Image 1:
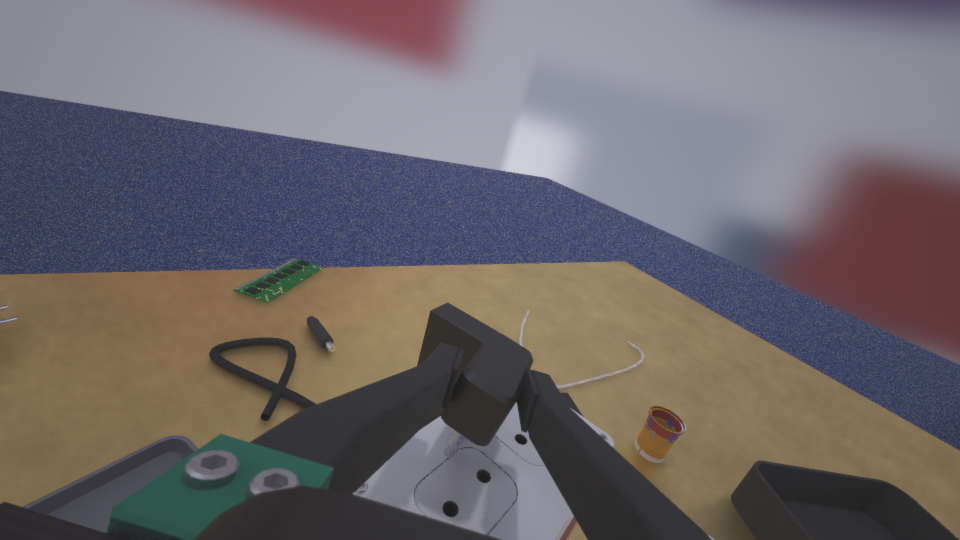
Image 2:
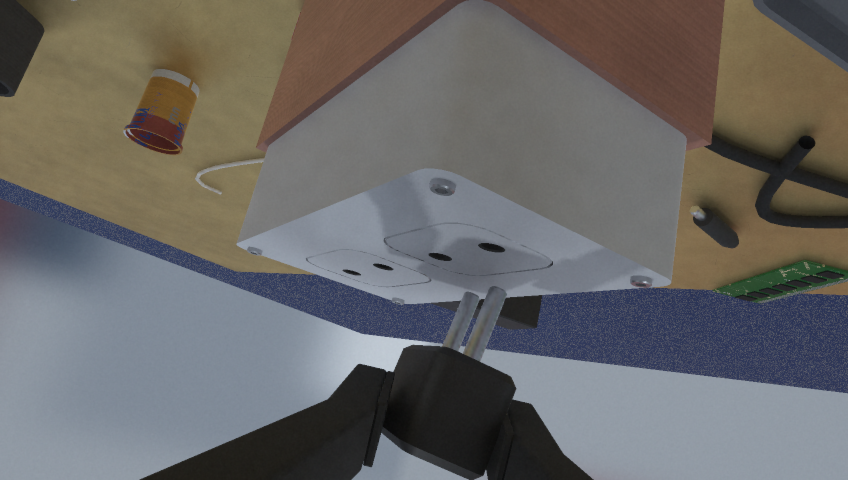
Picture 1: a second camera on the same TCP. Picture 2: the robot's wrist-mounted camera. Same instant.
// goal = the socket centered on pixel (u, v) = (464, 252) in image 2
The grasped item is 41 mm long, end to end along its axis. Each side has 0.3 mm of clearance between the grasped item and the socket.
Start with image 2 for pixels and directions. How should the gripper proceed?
Swing the grasped item's back end 10.7° right, pivoting on its tip. Twist it 17.7° clockwise, as seen from its back end. Shift the grasped item 6.6 mm left and 19.5 mm towards the camera. Then push it straight in.
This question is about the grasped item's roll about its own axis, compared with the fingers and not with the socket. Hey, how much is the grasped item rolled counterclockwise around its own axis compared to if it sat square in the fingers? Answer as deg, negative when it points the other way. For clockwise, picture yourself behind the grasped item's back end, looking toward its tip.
-13.2
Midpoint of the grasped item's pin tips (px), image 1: [457, 438]
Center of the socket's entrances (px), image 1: [468, 491]
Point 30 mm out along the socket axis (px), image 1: [490, 430]
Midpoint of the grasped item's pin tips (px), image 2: [485, 291]
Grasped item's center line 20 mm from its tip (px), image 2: [454, 367]
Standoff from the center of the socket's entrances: 3.2 mm
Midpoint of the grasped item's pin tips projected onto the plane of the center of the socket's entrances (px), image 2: [487, 279]
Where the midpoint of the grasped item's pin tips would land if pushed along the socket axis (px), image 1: [455, 443]
